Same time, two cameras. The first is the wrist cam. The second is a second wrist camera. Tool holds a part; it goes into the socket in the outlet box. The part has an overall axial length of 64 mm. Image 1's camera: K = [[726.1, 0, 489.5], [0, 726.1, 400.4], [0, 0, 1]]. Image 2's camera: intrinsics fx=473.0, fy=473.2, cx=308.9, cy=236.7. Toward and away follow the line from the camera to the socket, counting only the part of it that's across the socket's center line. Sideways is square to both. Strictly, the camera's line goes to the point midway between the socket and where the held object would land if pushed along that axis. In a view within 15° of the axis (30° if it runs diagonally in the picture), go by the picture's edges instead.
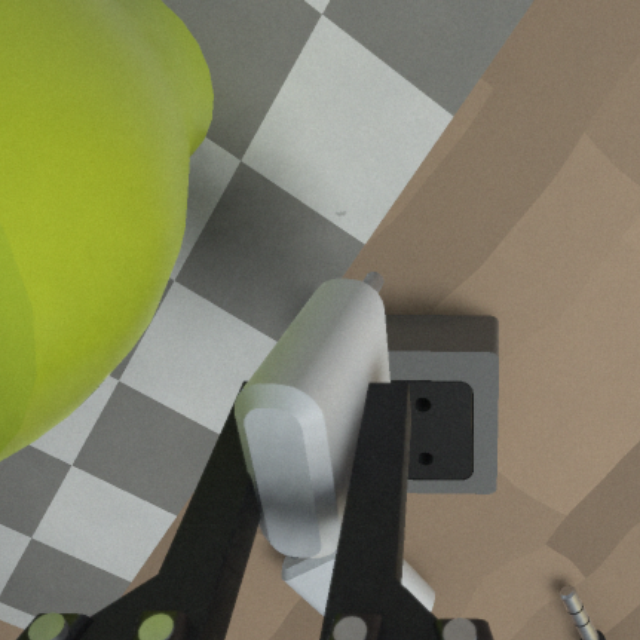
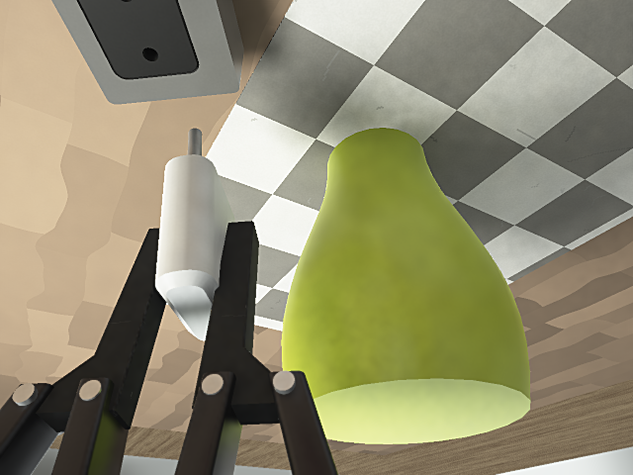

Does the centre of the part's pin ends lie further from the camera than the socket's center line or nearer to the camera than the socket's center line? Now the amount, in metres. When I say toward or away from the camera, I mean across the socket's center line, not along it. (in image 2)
0.032 m further
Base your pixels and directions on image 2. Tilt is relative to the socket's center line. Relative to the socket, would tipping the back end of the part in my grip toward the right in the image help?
No
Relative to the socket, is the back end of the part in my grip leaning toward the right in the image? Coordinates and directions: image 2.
Yes
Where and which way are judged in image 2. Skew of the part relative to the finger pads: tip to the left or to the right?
left
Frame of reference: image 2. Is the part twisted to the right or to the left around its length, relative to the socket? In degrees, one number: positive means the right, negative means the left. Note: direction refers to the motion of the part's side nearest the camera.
0
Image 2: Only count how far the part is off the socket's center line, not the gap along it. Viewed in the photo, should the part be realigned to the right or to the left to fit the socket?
Left
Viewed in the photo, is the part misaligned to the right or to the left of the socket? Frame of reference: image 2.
Right
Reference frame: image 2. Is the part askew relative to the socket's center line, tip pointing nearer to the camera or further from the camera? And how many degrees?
3° further
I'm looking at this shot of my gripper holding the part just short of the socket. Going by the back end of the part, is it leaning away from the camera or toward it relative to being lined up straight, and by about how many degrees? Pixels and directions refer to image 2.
Toward the camera, 3°
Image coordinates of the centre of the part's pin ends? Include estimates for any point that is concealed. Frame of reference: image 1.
(378, 316)
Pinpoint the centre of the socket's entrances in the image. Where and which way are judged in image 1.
(424, 432)
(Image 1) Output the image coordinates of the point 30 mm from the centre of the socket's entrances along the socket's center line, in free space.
(414, 503)
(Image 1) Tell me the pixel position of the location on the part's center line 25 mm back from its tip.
(349, 369)
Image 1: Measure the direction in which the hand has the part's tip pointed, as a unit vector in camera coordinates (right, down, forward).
[0.12, -0.55, 0.83]
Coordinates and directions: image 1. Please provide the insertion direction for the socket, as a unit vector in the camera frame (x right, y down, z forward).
[0.01, -0.55, 0.83]
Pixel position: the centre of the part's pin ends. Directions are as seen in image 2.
(203, 152)
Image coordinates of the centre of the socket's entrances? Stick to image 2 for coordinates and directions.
(138, 25)
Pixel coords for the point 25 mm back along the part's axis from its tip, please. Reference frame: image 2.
(202, 207)
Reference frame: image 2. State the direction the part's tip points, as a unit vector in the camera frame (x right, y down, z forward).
[-0.12, -0.80, 0.59]
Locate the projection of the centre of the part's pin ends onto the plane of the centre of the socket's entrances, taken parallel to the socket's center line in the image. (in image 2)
(207, 132)
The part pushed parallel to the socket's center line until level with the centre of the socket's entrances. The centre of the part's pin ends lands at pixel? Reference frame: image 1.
(383, 297)
